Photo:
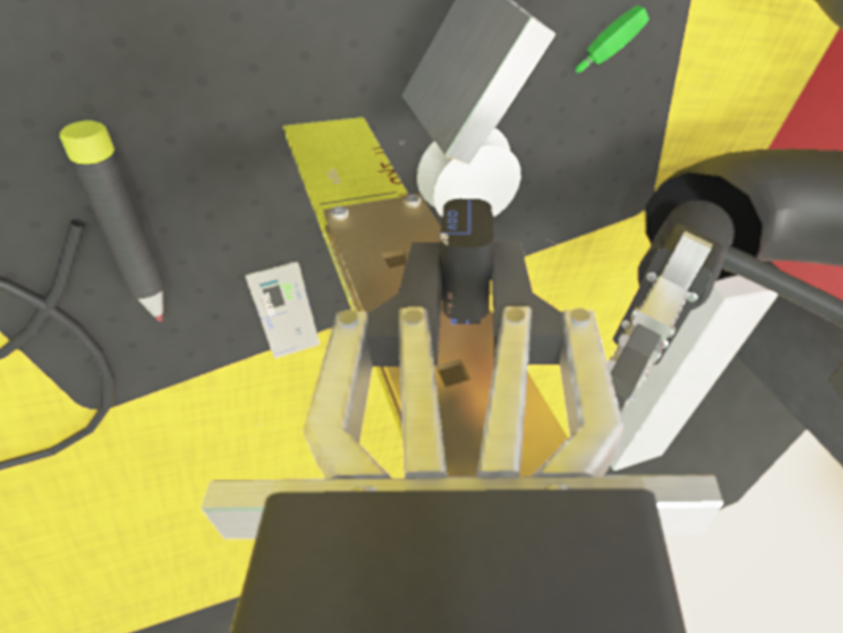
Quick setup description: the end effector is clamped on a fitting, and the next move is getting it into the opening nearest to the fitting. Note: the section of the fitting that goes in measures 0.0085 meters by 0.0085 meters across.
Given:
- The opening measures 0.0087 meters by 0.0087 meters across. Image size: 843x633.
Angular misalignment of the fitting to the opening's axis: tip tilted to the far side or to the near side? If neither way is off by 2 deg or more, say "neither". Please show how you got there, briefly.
If it were straight, the fitting would be seen about 44° from end-on
It's seen about 43° from end-on
Its back end leans 44 - 43 = 1° to the near side, so its tip points to the far side
Answer: neither
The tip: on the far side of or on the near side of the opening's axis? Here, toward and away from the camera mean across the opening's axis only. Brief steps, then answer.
Tip at [465, 313], opening at [453, 372]
Gap along the axis ≈ 21.8 mm
Pushed straight in, it lands at [459, 360]
Its miss has a component of 12.8 px to the far side
Scale that way ≈ 2.5 px/mm
Offset = 12.8 / 2.5 = 5.1 mm
Answer: far side
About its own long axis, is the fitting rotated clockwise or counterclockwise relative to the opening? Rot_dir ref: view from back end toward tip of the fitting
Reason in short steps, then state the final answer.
Across its tip, its midline runs from [452, 313] to [479, 314]
Matched to the opening, that would run from [453, 317] to [478, 310]
So it's rolled about 24° clockwise
Answer: clockwise
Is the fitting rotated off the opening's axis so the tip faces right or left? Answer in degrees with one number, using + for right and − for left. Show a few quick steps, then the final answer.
Tip at [465, 313]
30 mm back along its center line: [467, 235]
If it were straight, that would be at [476, 234]
The difference has a component of 9.2 px left
At about 3.82 px/mm, that's 9.2 / 3.82 = 2.4 mm
Its back end leans asin(2.4 / 30) = 5° that way, so its tip points right
Answer: +5
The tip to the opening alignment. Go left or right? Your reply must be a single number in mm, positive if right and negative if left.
-1.6
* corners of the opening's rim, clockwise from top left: [435, 366], [460, 358], [471, 379], [445, 387]
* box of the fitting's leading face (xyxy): [451, 303, 479, 324]
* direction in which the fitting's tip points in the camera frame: [-0.03, 0.74, 0.67]
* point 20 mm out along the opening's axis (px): [458, 330]
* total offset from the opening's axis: 5.3 mm
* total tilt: 5 deg
